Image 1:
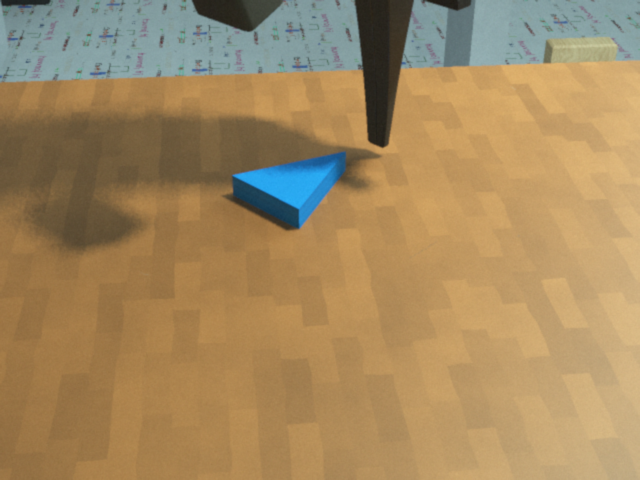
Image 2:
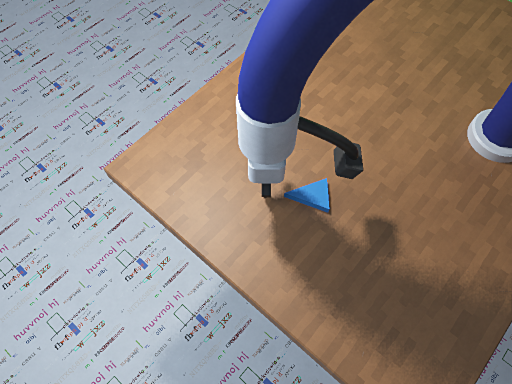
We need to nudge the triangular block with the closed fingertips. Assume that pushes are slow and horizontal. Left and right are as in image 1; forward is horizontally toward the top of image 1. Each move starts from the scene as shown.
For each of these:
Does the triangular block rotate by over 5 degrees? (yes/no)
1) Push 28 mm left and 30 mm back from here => no
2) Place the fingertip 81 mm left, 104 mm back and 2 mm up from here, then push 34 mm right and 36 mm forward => yes
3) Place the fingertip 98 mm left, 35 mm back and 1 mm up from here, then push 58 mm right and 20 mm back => yes
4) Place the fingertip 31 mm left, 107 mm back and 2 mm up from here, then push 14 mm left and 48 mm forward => yes
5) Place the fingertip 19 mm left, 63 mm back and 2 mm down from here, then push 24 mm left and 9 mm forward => no
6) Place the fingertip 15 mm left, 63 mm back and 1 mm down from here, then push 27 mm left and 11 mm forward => no
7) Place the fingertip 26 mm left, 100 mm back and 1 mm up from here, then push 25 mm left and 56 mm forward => yes
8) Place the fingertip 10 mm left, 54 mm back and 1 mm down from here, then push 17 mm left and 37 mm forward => yes
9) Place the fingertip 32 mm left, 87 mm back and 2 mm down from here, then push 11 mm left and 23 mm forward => yes
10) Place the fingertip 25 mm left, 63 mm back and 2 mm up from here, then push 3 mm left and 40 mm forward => yes
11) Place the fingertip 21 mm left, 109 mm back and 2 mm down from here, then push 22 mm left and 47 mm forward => yes
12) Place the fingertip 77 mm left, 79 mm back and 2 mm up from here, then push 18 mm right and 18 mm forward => no
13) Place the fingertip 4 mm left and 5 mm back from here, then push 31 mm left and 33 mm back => no
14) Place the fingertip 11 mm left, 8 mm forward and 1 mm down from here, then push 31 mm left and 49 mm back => yes
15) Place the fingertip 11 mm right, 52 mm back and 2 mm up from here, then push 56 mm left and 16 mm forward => yes
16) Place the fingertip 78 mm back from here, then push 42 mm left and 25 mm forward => no
